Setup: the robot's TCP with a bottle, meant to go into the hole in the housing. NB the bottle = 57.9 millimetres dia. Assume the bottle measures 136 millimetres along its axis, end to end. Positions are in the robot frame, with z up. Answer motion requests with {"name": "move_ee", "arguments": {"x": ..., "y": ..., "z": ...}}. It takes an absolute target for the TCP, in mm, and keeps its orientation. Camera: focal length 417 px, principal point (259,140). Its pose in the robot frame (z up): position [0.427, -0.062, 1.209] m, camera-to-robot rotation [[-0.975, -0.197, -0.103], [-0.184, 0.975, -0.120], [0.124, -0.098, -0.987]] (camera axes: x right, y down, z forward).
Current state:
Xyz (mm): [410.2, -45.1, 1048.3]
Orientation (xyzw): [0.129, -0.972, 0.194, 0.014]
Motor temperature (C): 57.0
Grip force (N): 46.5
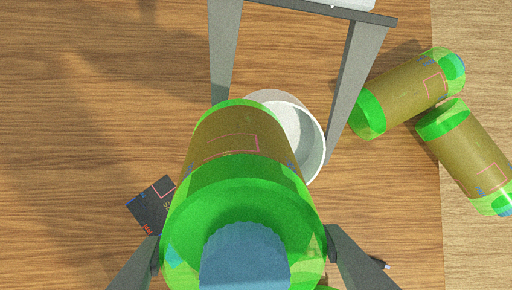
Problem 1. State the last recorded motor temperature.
57.0 C
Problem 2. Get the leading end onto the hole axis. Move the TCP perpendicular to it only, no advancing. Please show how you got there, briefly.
Now at [410.2, -45.1, 1048.3]
Move by [-23.7, 0.5, -0.8]
x: 410.2 - 23.7 = 386.5
y: -45.1 + 0.5 = -44.6
z: 1048.3 - 0.8 = 1047.5
Final answer: {"name": "move_ee", "arguments": {"x": 386.5, "y": -44.6, "z": 1047.5}}
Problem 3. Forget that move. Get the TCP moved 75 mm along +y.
{"name": "move_ee", "arguments": {"x": 410.2, "y": 29.9, "z": 1048.3}}
